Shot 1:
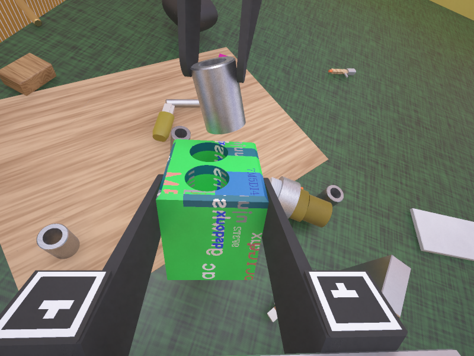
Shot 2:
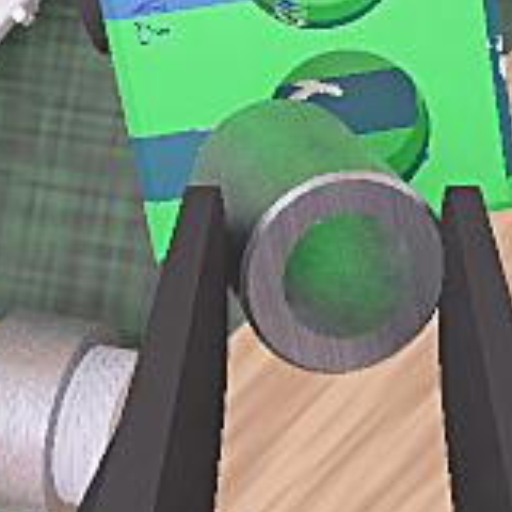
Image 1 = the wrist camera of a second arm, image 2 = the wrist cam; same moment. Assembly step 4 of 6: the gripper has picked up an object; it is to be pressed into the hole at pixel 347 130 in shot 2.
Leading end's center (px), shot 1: [225, 125]
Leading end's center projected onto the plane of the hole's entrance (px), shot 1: [224, 151]
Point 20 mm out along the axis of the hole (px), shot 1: [209, 115]
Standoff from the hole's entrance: 15 mm
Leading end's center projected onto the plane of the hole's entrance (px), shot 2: [283, 147]
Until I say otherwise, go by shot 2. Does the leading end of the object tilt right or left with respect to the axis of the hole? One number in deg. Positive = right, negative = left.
-15
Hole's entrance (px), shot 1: [209, 151]
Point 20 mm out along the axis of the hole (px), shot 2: [349, 180]
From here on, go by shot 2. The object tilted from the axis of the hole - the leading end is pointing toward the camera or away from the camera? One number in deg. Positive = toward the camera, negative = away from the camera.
-1
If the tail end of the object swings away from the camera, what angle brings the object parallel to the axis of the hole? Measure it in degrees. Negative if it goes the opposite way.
+1
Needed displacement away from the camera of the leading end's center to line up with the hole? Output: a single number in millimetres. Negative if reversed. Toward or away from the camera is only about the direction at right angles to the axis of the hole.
-3
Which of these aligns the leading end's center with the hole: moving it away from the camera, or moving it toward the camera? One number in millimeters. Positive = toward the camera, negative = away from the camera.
+3
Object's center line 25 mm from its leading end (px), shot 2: [336, 261]
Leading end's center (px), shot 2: [278, 185]
